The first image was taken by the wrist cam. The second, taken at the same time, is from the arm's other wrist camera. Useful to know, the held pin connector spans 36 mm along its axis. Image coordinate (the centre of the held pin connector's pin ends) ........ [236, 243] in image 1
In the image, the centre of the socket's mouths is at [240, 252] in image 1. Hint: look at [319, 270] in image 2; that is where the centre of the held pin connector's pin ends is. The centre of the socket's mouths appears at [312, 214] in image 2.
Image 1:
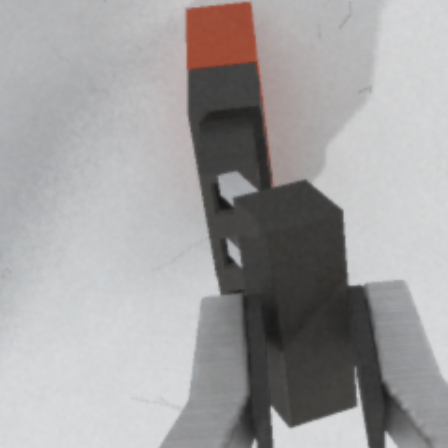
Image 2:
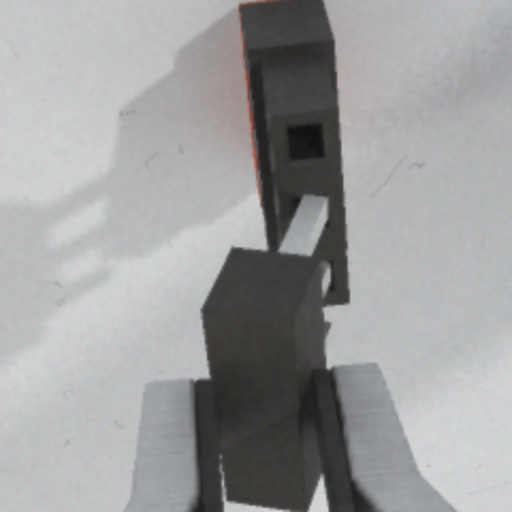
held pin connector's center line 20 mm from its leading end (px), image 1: [277, 285]
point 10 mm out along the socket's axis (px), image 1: [241, 280]
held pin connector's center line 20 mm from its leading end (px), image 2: [286, 348]
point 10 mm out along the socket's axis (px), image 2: [318, 245]
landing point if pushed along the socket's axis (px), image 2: [315, 249]
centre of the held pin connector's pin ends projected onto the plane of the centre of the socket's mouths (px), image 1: [235, 224]
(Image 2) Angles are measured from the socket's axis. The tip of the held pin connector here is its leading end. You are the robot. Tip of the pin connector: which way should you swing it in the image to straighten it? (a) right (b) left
b
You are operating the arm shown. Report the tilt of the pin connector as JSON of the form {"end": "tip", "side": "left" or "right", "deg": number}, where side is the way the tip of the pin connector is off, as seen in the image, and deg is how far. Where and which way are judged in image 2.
{"end": "tip", "side": "right", "deg": 21}
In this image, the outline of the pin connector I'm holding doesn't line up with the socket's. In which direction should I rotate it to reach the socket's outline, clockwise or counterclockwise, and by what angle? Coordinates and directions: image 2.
Counterclockwise, 2°.
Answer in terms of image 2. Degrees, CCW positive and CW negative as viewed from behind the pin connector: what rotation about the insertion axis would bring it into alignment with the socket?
2°
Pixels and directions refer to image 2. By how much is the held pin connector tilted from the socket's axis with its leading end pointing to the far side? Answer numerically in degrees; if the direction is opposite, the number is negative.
-4
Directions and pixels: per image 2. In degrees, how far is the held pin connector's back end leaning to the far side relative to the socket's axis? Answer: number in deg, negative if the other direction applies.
4
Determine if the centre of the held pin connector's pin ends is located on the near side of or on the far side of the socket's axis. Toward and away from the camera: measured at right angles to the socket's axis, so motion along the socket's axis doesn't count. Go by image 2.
far side
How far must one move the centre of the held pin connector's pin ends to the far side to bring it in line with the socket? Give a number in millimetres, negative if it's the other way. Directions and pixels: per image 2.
-6.2
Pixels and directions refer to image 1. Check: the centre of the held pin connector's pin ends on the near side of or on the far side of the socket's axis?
near side
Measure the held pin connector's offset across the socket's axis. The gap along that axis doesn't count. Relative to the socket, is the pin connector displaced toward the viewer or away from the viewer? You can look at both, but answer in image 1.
Toward the viewer
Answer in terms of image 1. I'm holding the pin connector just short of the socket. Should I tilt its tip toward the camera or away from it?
Toward the camera.
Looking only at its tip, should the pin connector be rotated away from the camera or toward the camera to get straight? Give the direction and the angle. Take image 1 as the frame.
Toward the camera, 8°
